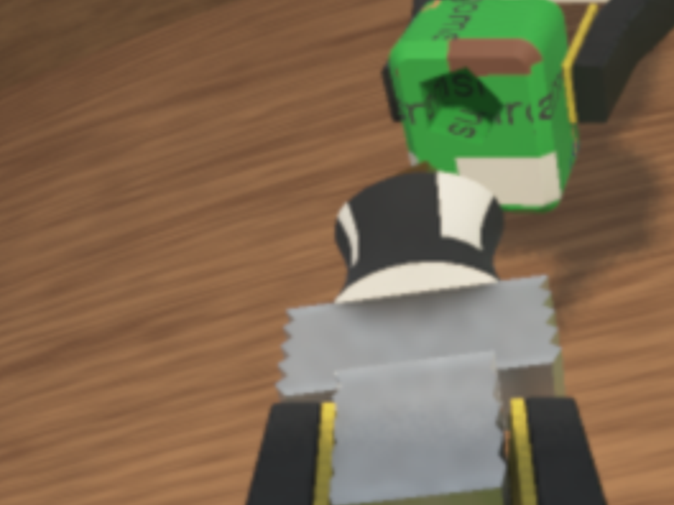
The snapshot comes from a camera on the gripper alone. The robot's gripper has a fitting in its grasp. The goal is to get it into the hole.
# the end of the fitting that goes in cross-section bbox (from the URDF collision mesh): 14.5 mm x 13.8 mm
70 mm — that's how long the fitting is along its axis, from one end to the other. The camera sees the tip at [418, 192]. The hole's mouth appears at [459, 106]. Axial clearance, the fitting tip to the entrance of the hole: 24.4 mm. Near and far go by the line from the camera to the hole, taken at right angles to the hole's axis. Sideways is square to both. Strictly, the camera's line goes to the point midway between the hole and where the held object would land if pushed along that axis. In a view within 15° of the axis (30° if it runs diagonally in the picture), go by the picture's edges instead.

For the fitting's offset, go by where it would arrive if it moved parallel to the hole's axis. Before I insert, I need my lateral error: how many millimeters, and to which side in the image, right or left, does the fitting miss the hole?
1.1 mm, right
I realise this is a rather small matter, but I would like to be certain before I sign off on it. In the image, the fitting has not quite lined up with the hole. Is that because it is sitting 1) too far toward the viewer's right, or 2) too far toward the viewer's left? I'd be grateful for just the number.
1
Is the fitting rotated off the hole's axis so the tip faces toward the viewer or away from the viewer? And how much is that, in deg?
away, 12°
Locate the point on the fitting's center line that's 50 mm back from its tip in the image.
[423, 409]
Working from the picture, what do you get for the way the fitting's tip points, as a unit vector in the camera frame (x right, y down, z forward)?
[0.00, -0.68, 0.73]
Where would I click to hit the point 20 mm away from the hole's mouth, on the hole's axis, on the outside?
[423, 168]
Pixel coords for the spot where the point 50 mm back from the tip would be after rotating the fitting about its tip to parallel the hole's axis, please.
[290, 424]
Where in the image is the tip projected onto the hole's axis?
[415, 183]
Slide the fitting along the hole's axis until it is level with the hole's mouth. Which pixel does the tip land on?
[462, 114]
